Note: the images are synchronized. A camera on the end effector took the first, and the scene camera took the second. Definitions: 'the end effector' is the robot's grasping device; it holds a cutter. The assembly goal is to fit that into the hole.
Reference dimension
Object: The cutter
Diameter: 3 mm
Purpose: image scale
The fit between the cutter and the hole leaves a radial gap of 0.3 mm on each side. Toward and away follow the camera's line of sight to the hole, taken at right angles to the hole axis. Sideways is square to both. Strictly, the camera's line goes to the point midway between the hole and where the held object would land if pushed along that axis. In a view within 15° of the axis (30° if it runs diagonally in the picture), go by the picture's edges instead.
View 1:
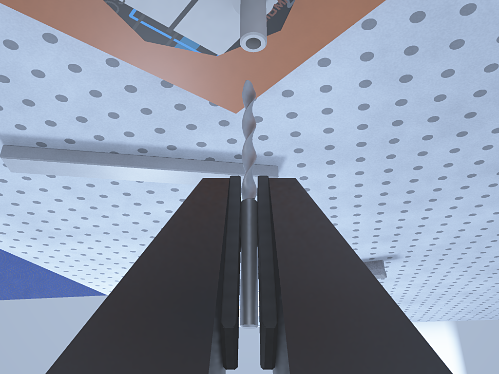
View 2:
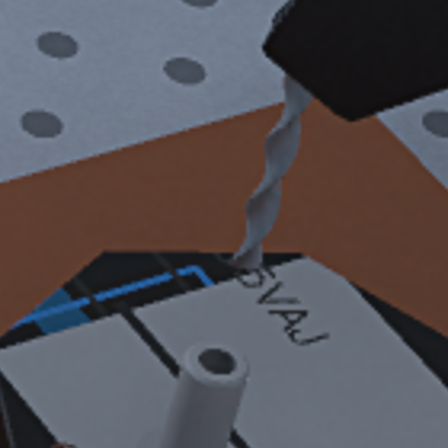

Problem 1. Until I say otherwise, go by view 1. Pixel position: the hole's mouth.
(253, 43)
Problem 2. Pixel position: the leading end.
(249, 84)
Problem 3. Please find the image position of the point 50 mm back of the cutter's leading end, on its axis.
(249, 325)
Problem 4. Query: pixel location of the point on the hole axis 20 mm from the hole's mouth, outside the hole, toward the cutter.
(253, 115)
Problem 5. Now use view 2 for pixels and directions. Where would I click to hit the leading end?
(244, 264)
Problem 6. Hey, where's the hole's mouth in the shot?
(217, 361)
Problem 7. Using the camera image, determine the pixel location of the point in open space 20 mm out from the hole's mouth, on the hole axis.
(265, 203)
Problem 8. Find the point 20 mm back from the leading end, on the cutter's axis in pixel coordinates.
(295, 99)
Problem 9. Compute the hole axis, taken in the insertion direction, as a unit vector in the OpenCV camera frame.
[-0.05, 0.72, 0.70]
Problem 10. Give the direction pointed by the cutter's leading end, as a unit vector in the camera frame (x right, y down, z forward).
[-0.06, 0.72, 0.70]
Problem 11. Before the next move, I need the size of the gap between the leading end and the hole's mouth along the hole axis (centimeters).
1.15 cm
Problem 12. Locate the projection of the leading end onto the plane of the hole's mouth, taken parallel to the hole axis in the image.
(217, 354)
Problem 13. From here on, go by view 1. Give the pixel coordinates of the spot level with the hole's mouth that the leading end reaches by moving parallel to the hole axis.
(249, 44)
